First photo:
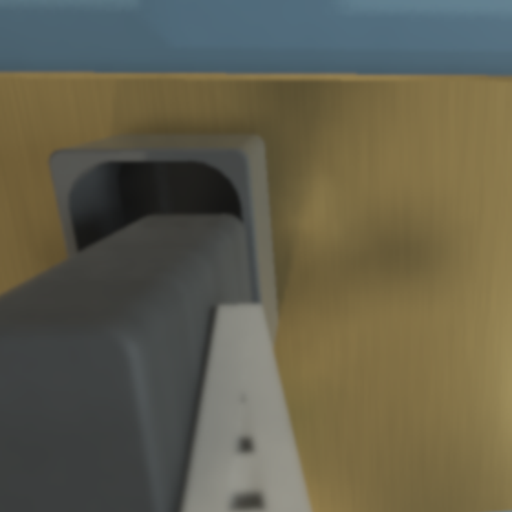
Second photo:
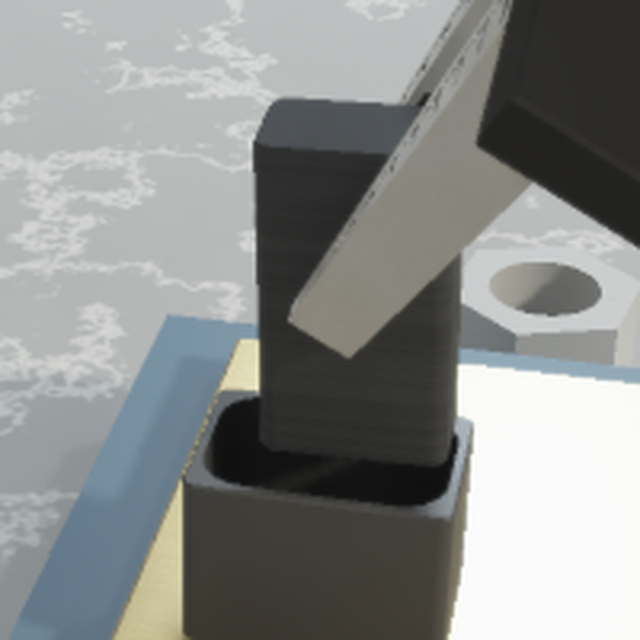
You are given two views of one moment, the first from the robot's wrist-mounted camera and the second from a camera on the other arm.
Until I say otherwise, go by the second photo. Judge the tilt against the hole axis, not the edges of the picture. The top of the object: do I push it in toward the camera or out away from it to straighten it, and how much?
Out away from the camera, 2.5 degrees
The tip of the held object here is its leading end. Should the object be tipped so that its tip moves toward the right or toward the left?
Its tip should move toward the left.
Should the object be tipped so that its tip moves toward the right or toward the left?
Its tip should move toward the left.
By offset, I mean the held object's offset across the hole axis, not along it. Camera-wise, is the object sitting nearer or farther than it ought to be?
farther
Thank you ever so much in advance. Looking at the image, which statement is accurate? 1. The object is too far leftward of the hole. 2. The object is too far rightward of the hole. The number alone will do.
2
